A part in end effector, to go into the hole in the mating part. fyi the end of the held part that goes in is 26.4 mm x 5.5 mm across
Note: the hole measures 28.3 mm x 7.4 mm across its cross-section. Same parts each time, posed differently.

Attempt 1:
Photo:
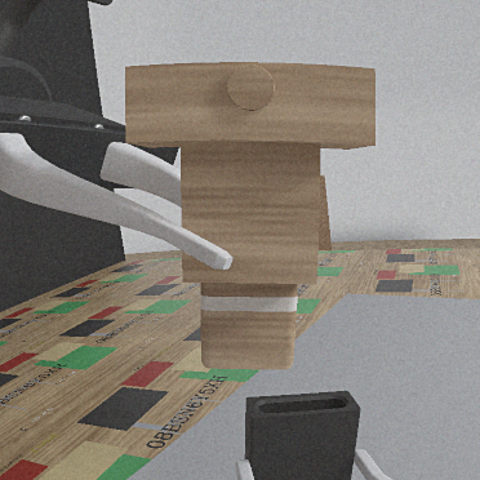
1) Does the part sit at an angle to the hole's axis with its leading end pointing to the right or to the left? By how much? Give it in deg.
Left, 1°

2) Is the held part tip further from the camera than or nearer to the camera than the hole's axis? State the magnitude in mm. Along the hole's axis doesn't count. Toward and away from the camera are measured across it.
Nearer, 8 mm

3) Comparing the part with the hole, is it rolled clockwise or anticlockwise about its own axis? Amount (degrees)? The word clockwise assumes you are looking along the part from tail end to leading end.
Clockwise, 7°

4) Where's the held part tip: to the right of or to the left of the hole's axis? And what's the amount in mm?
Left, 17 mm

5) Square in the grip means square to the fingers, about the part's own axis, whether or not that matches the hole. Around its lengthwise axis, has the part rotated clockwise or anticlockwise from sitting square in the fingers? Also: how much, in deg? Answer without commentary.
Anticlockwise, 29°

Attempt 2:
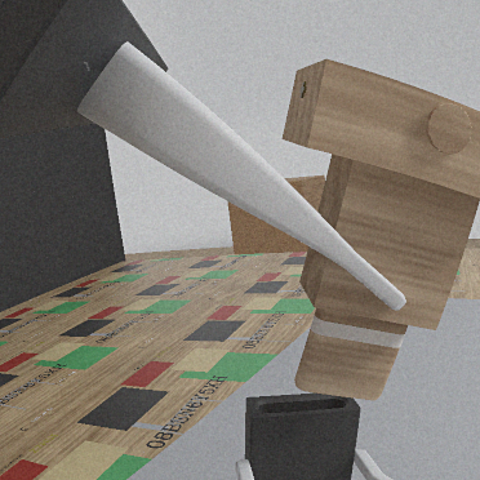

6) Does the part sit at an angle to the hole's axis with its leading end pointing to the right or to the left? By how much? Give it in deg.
Left, 13°

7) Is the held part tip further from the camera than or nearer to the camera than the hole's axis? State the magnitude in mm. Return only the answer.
Nearer, 12 mm

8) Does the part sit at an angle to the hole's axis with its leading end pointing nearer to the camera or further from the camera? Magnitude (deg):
Further, 3°

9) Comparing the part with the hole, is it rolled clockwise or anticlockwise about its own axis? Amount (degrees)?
Clockwise, 2°

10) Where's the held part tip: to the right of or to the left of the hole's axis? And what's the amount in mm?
Right, 10 mm

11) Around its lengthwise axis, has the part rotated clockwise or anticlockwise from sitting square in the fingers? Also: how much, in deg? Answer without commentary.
0°

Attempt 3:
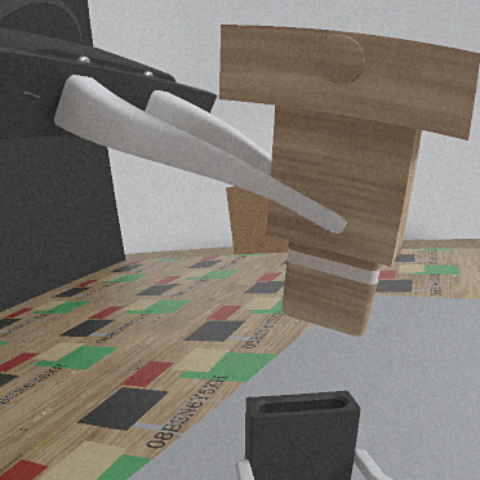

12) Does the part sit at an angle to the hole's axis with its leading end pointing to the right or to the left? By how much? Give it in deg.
Left, 6°

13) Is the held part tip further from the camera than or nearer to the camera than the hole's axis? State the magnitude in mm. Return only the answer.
Further, 1 mm

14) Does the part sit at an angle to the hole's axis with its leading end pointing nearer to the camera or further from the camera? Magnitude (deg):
Further, 14°

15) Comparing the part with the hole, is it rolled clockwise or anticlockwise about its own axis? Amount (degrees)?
Clockwise, 33°

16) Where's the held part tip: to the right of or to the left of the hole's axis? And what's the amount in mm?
Right, 5 mm

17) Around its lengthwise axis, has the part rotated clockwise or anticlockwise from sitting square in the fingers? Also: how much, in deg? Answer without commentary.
Clockwise, 2°

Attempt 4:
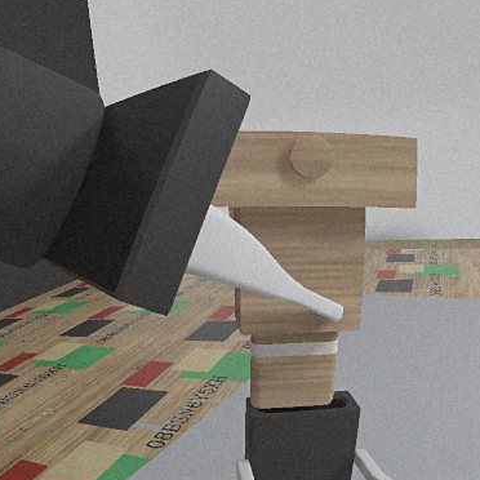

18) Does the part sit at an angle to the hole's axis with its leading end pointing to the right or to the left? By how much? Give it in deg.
0°

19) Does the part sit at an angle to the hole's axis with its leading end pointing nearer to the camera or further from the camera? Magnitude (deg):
0°

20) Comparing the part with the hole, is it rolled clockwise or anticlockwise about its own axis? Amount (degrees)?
Clockwise, 1°

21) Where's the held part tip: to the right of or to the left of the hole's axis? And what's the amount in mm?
Left, 3 mm

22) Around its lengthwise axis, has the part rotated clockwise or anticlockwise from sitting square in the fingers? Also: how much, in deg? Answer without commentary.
Clockwise, 31°

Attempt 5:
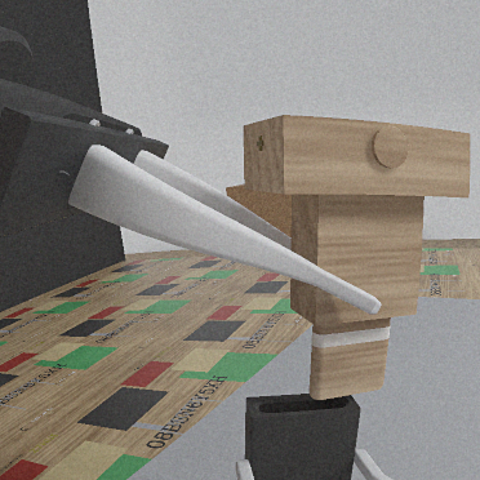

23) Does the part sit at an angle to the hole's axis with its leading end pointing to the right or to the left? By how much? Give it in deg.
0°

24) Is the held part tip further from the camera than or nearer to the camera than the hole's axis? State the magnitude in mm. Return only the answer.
Further, 4 mm

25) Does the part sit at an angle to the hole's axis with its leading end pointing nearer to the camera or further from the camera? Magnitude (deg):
0°

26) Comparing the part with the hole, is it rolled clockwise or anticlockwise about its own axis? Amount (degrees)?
Anticlockwise, 10°

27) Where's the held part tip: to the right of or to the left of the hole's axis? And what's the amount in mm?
Right, 14 mm

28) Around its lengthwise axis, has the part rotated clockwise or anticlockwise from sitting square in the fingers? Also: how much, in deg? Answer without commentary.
Anticlockwise, 20°

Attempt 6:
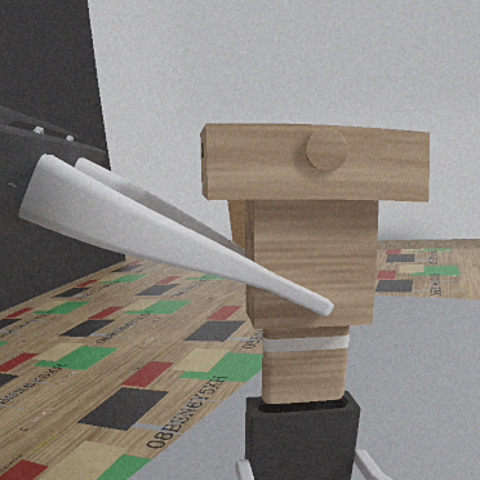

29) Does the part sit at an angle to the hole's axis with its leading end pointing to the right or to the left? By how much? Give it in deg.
0°

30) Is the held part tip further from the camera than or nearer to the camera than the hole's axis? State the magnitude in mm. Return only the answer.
0 mm

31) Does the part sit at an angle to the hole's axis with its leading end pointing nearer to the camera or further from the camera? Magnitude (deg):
0°

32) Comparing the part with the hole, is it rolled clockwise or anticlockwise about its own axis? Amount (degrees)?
0°

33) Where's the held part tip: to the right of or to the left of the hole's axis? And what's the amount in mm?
0 mm

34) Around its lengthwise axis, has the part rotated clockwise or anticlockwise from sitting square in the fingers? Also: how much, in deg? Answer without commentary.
0°

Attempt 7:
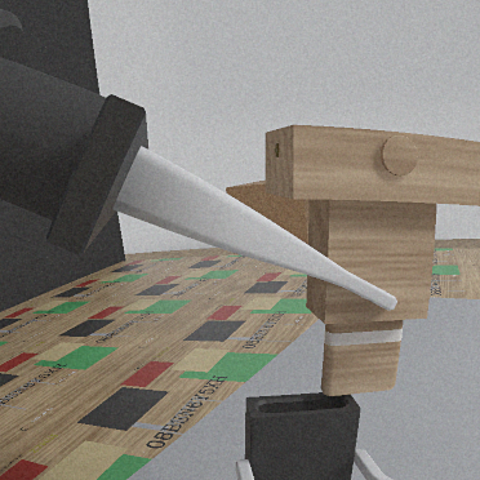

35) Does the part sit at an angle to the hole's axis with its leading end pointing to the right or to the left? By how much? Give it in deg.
Left, 1°

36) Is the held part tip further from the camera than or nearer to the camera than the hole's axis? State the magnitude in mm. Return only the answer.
Further, 10 mm

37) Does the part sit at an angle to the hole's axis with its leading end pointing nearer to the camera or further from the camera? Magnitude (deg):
0°

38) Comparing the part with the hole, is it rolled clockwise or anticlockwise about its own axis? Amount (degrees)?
Anticlockwise, 3°

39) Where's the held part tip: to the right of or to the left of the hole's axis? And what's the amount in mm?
Right, 17 mm

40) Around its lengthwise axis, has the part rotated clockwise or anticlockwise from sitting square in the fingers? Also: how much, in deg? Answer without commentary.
0°
